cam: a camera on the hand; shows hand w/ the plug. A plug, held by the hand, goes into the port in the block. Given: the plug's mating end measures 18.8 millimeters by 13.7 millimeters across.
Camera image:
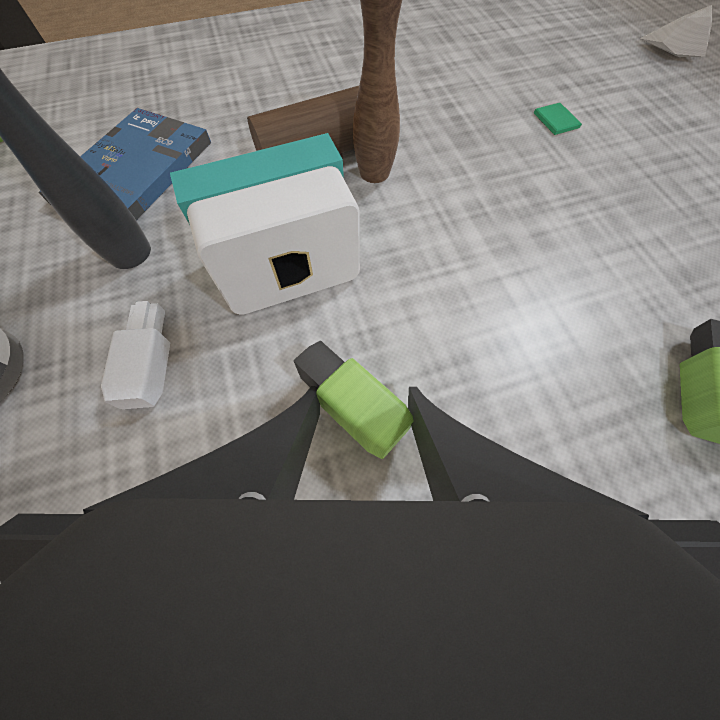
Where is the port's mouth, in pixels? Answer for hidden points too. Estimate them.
[292, 269]

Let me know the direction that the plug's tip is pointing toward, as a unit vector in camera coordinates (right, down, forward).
[-0.72, -0.63, 0.27]

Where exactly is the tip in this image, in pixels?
[309, 358]

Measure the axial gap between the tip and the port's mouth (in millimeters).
38.6 mm

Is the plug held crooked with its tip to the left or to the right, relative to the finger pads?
left

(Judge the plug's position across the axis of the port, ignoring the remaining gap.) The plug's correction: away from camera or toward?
Toward the camera.

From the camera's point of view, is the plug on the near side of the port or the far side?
The far side.

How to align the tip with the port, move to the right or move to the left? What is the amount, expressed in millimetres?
right, 6.4 mm

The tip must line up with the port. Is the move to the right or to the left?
right

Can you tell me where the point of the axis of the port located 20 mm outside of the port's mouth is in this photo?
[307, 306]

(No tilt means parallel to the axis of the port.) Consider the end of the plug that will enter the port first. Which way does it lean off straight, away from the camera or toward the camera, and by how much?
Toward the camera, 2°

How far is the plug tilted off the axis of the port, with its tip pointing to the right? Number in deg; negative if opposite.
-25

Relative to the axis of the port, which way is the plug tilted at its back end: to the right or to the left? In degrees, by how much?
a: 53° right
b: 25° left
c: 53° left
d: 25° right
d

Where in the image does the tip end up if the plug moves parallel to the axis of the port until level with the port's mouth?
[282, 284]

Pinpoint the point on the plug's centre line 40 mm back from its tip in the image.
[383, 427]
